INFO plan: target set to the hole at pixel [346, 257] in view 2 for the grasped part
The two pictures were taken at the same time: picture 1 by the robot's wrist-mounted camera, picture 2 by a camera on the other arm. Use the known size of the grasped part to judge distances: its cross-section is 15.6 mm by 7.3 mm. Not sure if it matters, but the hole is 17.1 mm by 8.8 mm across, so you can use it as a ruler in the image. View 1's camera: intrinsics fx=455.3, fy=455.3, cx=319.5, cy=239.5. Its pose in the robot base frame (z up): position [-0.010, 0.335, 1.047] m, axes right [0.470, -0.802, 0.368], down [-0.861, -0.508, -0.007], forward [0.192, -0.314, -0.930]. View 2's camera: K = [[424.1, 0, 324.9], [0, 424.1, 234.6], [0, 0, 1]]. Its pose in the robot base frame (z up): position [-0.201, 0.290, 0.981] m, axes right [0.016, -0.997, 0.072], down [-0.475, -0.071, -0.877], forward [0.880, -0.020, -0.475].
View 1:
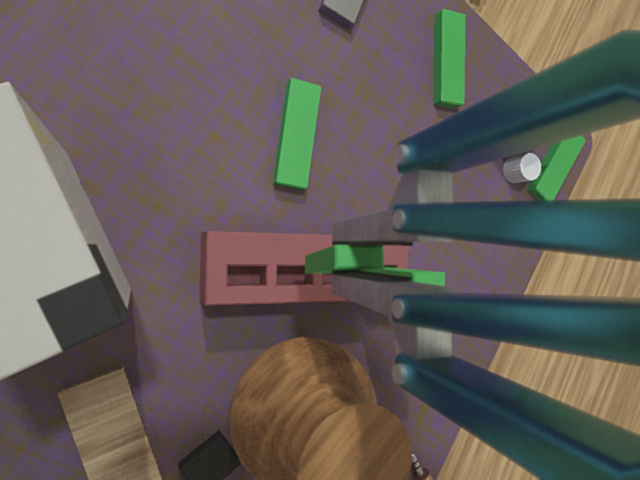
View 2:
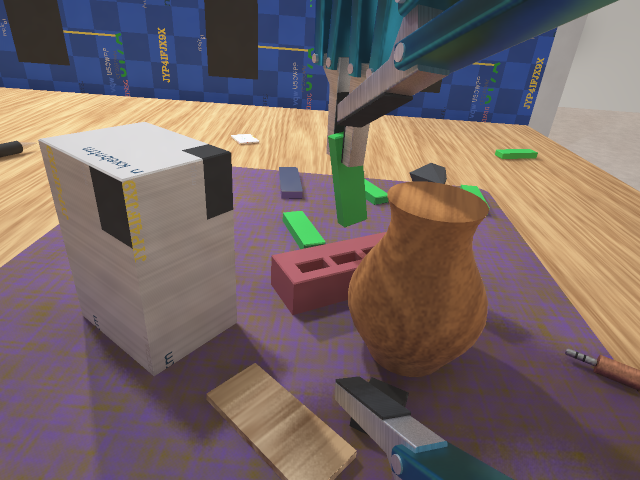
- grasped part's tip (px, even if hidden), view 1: [323, 264]
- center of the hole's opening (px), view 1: [295, 275]
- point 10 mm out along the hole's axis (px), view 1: [303, 277]
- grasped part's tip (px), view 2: [352, 222]
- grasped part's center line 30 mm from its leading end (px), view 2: [348, 173]
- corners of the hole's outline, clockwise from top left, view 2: [330, 256], [355, 251], [363, 258], [337, 264]
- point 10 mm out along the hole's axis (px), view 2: [348, 242]
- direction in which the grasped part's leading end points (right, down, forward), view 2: [0.11, 0.87, 0.47]
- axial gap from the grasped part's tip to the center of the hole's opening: 19 mm
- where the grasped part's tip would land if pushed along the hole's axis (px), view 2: [349, 250]
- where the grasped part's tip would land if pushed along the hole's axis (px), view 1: [307, 262]
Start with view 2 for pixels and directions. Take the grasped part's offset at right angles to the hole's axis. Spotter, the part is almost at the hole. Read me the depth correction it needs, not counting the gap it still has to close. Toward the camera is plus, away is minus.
+8 mm
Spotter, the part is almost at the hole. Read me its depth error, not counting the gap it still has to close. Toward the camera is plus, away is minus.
-8 mm
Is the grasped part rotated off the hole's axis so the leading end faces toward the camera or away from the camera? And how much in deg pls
away, 1°
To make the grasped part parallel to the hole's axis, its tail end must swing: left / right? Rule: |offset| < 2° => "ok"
right
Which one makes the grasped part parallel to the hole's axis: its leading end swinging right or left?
left
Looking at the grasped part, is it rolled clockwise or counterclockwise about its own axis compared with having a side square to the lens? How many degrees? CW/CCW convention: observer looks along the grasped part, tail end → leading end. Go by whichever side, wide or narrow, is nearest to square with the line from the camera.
counterclockwise, 30°
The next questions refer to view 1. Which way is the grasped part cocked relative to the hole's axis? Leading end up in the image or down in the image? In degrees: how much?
down, 4°
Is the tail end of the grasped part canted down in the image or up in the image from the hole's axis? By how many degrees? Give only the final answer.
up, 4°
